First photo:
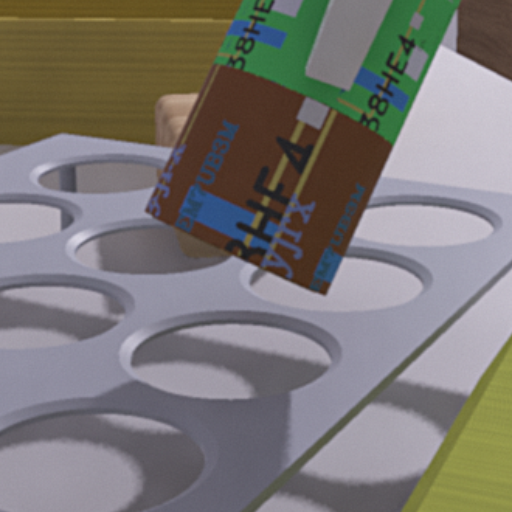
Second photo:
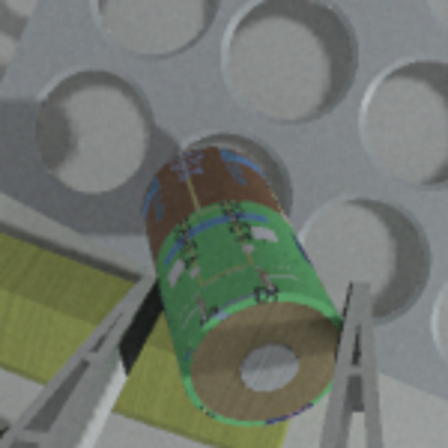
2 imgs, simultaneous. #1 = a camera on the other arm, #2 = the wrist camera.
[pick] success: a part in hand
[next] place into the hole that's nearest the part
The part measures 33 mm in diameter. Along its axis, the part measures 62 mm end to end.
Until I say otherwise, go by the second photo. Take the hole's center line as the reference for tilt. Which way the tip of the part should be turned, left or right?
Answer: It should be turned to the right.
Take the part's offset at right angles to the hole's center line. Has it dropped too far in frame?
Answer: Yes
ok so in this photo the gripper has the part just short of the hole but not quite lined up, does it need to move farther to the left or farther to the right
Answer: farther to the right
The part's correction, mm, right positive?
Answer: 2 mm
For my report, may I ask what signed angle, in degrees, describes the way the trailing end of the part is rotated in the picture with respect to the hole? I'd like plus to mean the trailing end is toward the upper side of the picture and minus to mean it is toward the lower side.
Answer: -24°
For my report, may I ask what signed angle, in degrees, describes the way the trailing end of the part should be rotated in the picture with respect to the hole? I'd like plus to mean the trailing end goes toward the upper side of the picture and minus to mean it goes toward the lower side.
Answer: +24°
